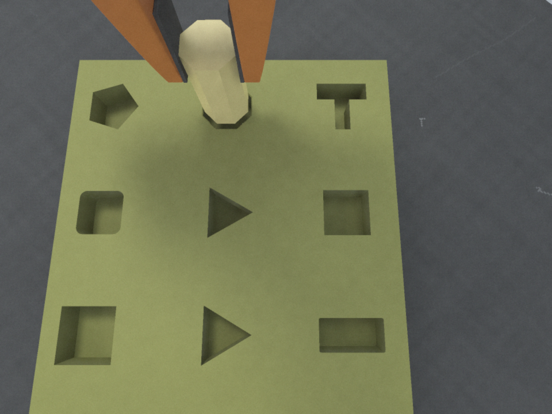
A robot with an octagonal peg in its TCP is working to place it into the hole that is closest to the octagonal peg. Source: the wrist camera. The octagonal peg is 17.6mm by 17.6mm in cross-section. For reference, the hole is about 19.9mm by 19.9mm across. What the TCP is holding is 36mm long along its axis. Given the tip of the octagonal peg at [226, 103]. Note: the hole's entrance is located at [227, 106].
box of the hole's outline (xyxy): [202, 84, 251, 128]
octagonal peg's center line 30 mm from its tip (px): [211, 57]
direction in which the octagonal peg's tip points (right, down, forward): [0.01, 0.21, 0.98]
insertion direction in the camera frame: [0.00, 0.21, 0.98]
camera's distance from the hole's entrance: 14.8 cm
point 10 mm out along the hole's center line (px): [223, 93]
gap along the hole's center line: 2 mm
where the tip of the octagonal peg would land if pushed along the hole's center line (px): [227, 105]
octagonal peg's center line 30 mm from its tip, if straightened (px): [212, 57]
